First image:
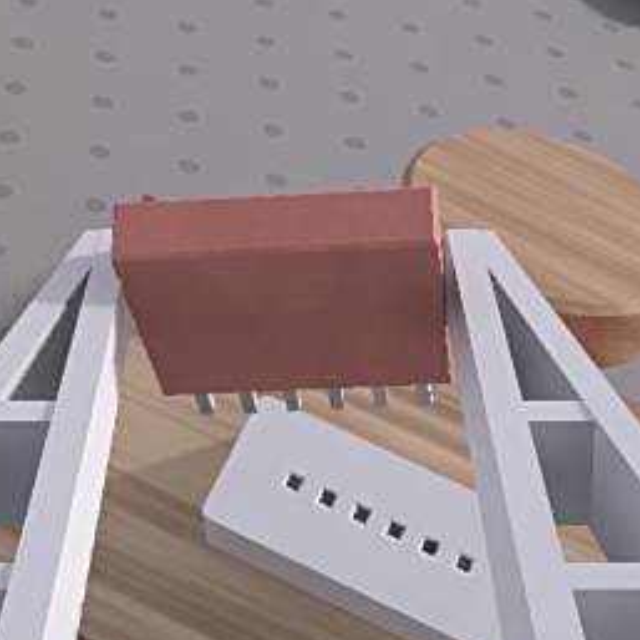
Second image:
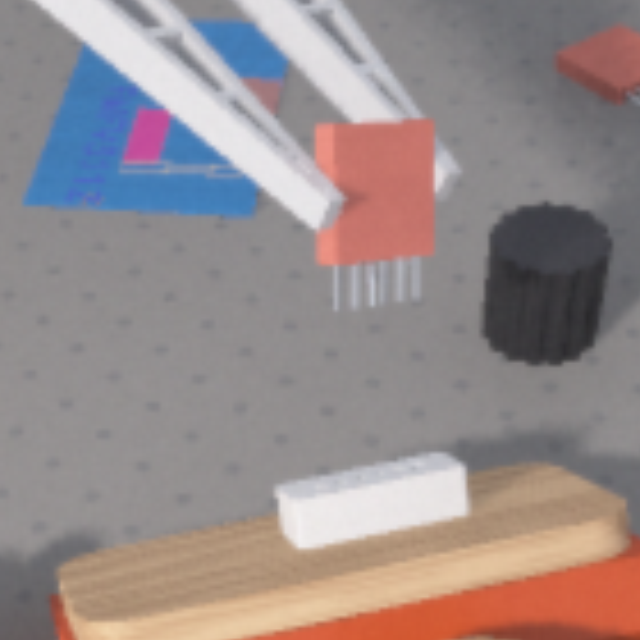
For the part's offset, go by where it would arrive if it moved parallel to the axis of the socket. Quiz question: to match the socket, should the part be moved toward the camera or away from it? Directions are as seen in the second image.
Toward it
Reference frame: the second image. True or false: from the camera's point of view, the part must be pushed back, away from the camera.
False
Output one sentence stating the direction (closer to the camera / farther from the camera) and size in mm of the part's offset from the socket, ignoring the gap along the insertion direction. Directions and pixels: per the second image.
The part is 3 mm farther from the camera.
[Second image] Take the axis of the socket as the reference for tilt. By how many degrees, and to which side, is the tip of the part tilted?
7° to the left
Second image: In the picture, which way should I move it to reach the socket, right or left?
left
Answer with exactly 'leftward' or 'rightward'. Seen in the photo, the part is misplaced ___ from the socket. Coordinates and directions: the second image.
rightward
